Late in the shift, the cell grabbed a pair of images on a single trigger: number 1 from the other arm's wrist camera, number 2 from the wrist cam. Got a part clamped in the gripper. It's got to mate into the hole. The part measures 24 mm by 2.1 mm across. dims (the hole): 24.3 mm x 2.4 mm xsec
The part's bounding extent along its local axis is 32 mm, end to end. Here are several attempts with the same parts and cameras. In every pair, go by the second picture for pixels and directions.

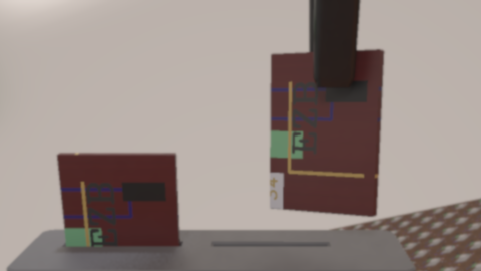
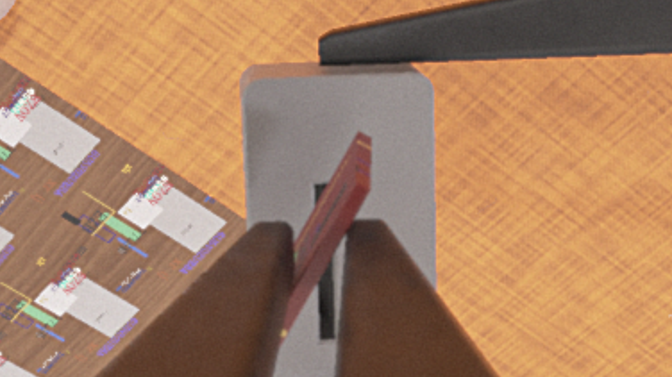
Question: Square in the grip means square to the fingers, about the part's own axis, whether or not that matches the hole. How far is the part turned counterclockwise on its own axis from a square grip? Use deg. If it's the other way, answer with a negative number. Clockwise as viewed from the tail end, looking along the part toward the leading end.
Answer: -30.7
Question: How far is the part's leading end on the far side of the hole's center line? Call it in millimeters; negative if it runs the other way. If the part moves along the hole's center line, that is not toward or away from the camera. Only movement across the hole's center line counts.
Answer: -10.3
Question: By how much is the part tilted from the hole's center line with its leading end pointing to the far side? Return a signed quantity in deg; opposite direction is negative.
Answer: 2.1
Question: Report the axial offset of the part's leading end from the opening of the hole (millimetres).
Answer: 6.9

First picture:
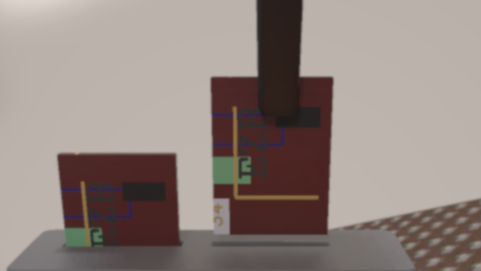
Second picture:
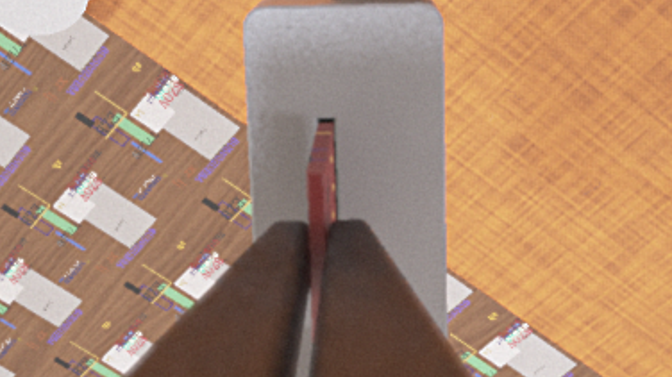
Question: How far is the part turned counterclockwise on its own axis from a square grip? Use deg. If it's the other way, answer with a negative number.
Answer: 0.0
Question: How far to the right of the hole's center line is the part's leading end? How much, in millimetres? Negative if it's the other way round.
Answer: 0.0
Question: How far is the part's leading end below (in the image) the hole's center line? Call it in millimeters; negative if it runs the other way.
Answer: 0.0
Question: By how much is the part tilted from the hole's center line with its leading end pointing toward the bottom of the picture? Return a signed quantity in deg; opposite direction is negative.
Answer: 0.0
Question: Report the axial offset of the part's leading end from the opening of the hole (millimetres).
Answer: 2.3

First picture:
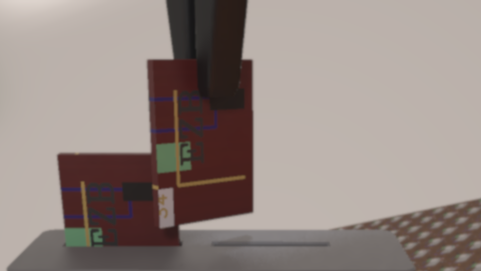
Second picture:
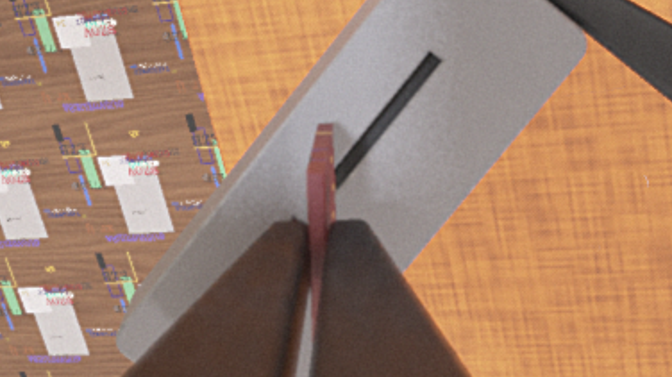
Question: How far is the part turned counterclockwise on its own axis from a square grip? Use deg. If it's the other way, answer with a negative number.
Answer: 0.0
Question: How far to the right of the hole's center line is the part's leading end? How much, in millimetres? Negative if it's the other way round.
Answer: -8.2
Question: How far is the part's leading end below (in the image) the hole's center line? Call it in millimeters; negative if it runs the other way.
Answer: 10.8
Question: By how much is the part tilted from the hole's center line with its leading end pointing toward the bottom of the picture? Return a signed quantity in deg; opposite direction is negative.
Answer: 2.0
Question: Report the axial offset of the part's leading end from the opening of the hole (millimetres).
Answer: 5.4

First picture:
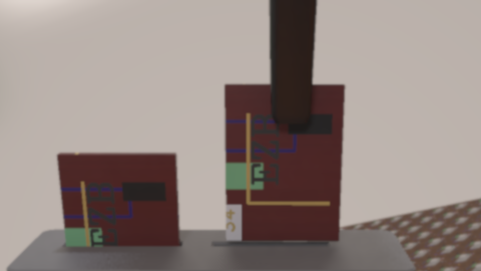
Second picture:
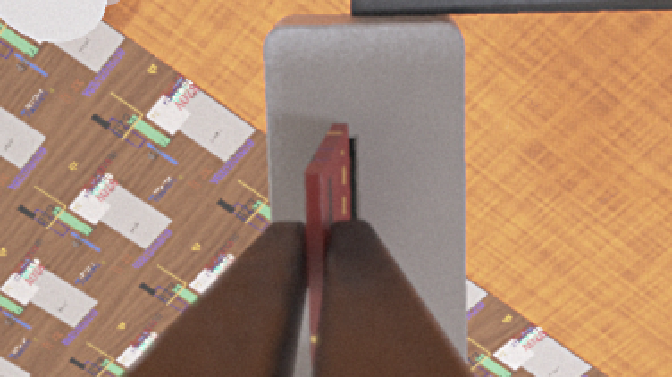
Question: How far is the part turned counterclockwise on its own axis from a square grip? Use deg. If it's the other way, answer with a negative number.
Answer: 0.0
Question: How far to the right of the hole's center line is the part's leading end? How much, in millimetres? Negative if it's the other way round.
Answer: -0.7
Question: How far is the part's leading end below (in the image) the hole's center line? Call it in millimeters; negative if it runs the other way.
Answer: -2.5
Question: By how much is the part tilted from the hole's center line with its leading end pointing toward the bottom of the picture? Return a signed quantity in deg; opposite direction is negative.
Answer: 0.0
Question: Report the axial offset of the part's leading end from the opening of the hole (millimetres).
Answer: 0.7

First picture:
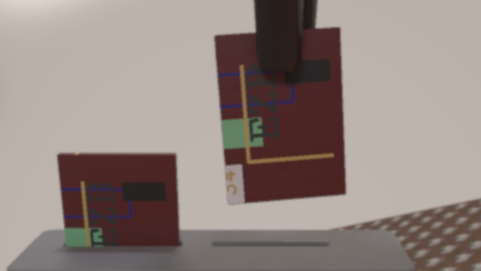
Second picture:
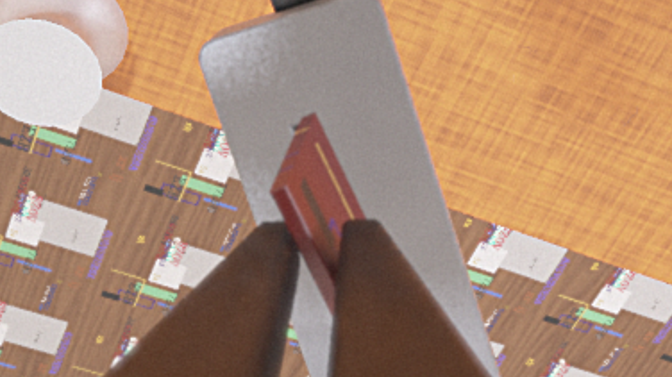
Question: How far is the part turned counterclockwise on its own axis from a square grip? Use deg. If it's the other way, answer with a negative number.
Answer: 23.1
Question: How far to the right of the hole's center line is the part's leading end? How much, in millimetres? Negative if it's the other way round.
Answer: 3.2
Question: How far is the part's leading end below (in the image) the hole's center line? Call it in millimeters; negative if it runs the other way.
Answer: -4.3
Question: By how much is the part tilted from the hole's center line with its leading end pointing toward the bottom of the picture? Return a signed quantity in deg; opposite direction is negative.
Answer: -5.4
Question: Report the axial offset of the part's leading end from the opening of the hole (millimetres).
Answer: 10.8
